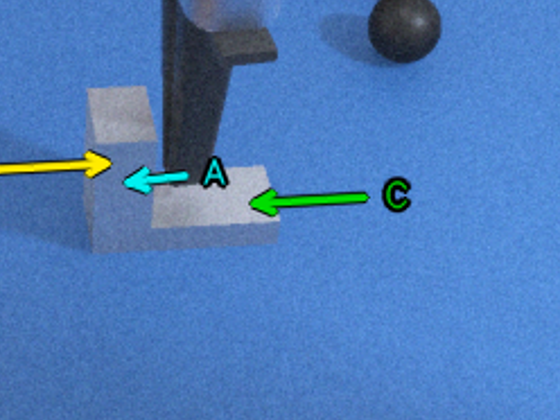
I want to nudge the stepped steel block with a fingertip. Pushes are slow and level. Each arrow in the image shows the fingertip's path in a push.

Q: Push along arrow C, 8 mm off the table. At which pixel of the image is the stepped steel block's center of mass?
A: (147, 182)

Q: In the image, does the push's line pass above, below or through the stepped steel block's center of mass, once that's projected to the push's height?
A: Through it

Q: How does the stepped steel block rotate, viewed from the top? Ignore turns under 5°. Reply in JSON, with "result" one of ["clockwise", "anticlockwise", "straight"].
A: {"result": "straight"}
